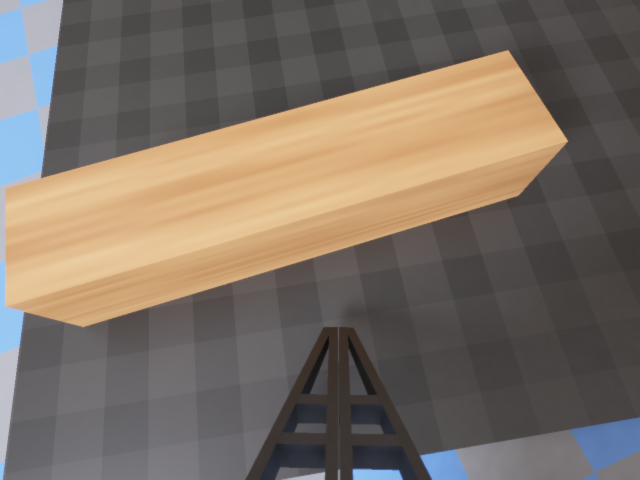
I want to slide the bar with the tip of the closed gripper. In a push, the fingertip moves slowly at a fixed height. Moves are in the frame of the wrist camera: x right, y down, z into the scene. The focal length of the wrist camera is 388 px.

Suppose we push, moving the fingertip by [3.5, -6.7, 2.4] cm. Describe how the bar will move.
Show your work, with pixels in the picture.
The push goes from [338, 332] to [433, 130].
In the picture, it goes mostly up.
The center of mass is at [290, 192]. Projected to the push's height, it's at [293, 205].
The push's line passes right of the center of mass.
Pushing up, right of the center of mass, turns it counterclockwise.
Answer: It slides, and turns counterclockwise by about 20° (seen from above).

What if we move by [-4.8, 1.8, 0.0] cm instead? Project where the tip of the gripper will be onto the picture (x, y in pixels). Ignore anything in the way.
[177, 393]

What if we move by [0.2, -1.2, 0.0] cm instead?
[345, 290]
